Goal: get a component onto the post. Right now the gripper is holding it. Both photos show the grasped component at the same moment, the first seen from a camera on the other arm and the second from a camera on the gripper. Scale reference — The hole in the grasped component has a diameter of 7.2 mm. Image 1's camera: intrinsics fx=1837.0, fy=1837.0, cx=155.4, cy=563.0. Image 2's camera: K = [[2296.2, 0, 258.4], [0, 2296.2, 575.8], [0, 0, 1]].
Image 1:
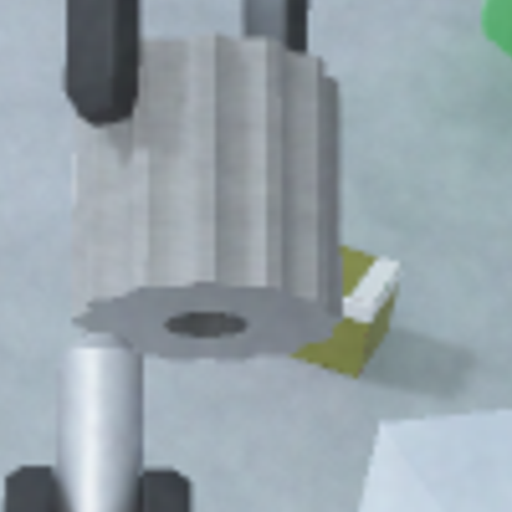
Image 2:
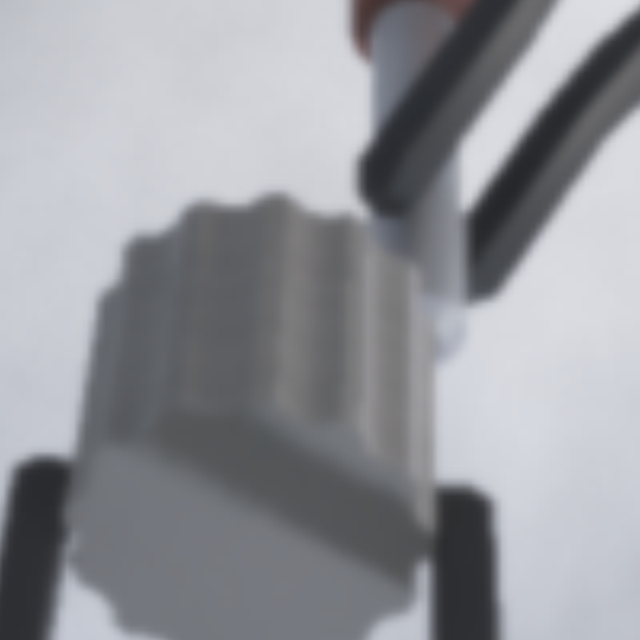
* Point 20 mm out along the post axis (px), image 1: (106, 102)
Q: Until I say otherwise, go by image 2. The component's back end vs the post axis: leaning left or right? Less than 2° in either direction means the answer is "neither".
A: neither
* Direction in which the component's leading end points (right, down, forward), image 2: [0.05, -0.70, 0.71]
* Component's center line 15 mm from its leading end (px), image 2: (253, 481)
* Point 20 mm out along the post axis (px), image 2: (418, 542)
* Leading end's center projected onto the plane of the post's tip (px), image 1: (205, 364)
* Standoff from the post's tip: 3 mm
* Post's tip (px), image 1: (101, 339)
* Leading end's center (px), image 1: (206, 325)
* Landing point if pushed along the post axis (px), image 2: (266, 301)
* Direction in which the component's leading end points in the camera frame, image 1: [-0.01, 0.99, -0.17]
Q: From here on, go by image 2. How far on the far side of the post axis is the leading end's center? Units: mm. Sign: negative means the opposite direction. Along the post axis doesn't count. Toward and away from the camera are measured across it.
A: -4
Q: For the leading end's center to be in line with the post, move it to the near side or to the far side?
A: Far side
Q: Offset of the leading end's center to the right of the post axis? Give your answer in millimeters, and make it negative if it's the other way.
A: -10
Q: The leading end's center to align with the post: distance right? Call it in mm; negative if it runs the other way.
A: 10
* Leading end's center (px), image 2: (264, 332)
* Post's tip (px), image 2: (417, 347)
